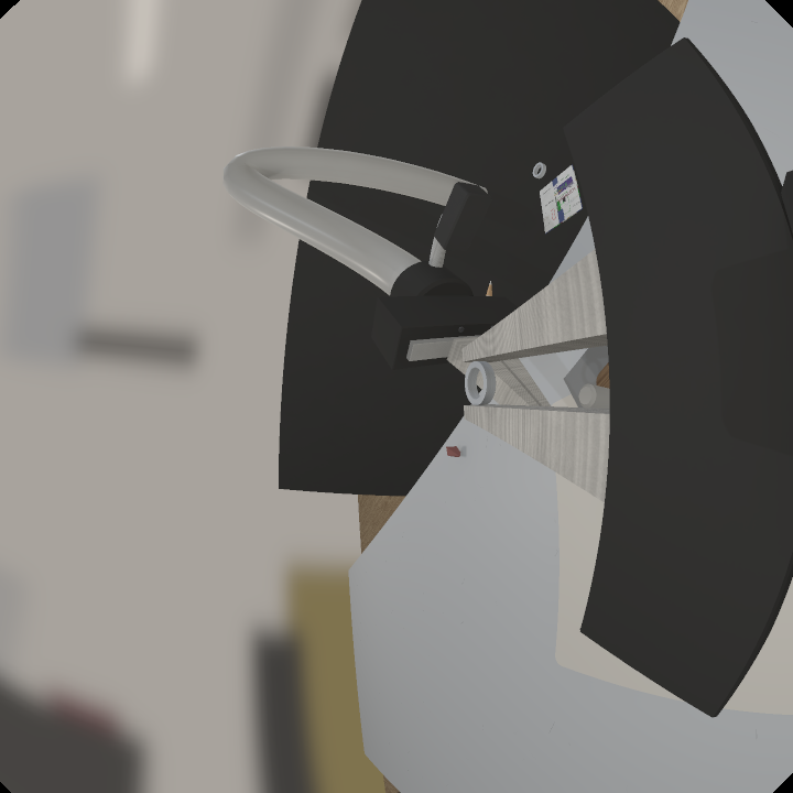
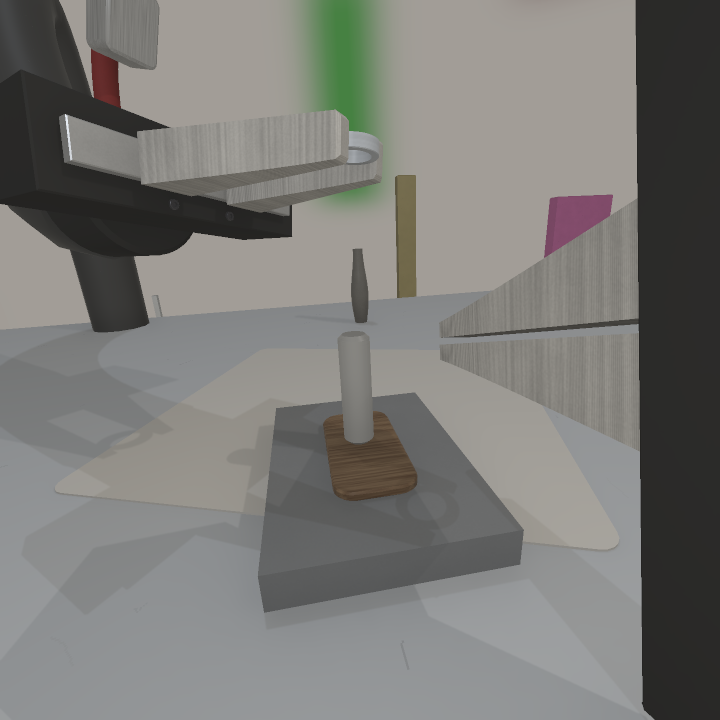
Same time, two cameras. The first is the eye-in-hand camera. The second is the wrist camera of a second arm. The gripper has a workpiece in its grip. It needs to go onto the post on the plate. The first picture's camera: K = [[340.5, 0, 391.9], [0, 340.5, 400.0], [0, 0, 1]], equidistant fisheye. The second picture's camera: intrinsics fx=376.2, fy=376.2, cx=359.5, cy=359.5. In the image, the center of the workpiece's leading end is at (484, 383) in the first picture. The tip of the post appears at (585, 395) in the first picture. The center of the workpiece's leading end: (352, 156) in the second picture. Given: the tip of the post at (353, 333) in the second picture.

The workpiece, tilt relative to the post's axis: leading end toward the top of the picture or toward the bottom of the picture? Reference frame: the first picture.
Up
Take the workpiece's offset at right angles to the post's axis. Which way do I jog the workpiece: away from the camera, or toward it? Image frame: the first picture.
toward
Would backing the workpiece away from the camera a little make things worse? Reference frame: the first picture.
Yes
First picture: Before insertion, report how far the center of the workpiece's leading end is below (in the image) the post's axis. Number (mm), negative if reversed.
2.9
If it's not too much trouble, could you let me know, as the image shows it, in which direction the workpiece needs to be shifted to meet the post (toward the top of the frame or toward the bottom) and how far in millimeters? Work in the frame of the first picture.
Toward the top of the frame, 2.9 mm
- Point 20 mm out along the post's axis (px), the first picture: (562, 391)
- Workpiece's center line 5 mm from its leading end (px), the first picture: (475, 383)
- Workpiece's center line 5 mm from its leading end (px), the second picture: (352, 143)
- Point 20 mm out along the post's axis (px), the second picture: (350, 289)
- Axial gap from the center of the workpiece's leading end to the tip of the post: 72.5 mm
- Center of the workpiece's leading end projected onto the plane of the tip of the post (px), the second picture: (361, 333)
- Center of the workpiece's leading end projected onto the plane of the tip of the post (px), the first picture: (581, 399)
